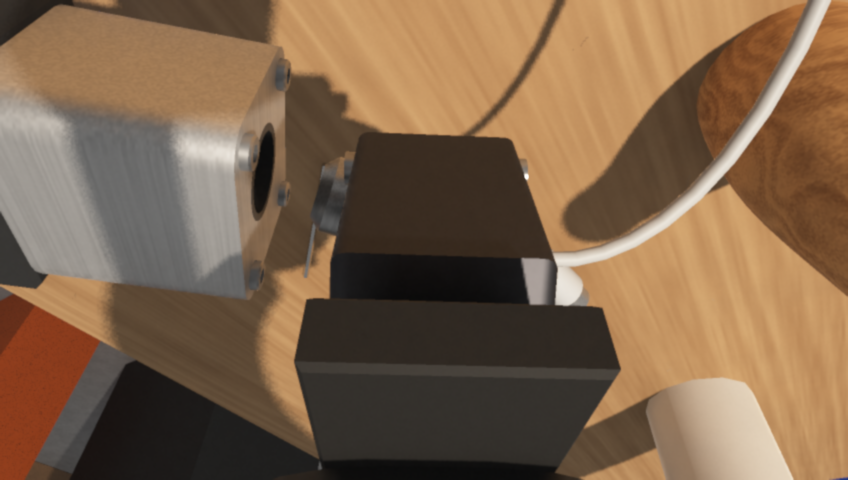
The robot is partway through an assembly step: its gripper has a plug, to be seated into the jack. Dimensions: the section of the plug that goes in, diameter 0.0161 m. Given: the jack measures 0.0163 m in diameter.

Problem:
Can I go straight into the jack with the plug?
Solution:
Not yet. Tilt the plug's rear end 8° toward the top of the picture and 5° to the near side, pivoting on its tip. Move the plug 2 mm toward the top of the picture and 4 mm to the near side. Then slide it straight in.
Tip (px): (317, 190)
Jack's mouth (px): (264, 172)
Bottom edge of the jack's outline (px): (258, 213)
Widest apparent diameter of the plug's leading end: 54 px
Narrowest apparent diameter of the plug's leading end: 1 px
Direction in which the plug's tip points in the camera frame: [-0.93, -0.28, -0.22]
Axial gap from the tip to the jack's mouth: 10 mm
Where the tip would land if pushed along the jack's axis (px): (266, 182)
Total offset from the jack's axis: 4 mm
